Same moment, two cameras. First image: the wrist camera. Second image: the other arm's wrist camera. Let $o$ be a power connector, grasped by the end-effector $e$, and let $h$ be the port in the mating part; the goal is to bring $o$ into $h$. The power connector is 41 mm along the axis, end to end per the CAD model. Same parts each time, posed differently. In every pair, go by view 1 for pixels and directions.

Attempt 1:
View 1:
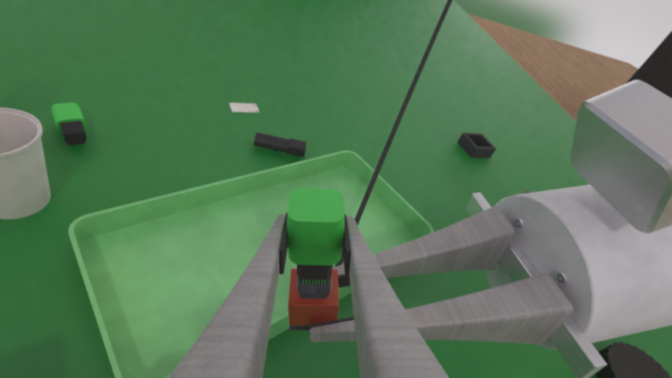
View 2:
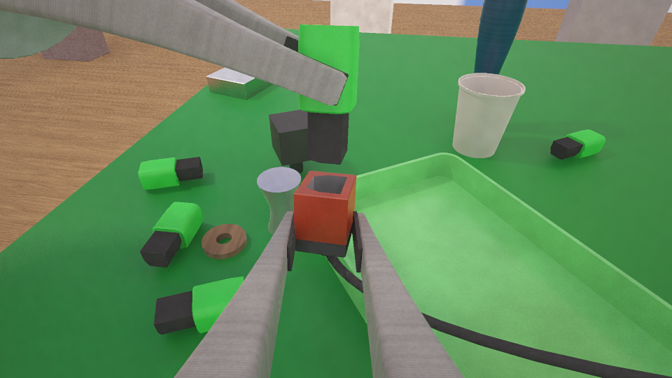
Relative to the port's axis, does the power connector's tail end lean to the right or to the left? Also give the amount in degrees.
0°

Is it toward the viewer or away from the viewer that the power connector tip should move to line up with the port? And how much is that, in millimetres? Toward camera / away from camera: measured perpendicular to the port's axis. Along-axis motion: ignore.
0.0 mm

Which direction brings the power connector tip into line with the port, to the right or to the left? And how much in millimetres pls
0.0 mm

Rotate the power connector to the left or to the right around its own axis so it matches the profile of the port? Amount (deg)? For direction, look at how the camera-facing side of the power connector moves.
0°
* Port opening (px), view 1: (314, 286)
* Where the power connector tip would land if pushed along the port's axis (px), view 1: (314, 286)

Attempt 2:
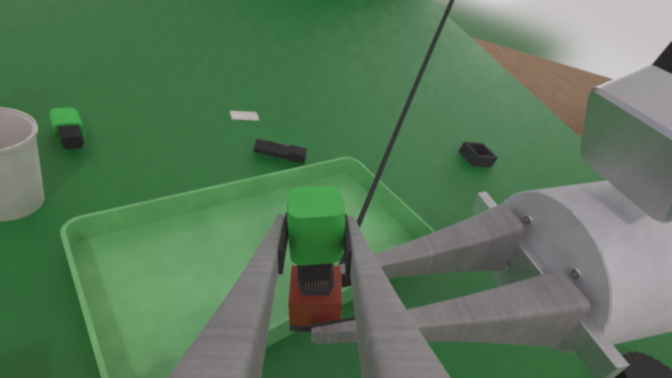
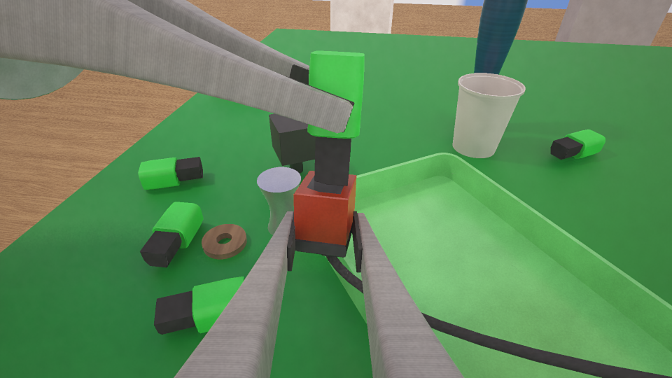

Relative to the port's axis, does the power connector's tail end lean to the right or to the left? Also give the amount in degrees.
Left, 1°

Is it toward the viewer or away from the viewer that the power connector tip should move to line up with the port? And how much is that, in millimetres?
Toward, 1.8 mm

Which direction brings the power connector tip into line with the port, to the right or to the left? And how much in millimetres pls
Right, 0.3 mm

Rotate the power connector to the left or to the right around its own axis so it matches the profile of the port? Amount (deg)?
Left, 6°
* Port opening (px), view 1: (315, 282)
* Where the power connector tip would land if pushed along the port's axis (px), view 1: (315, 279)
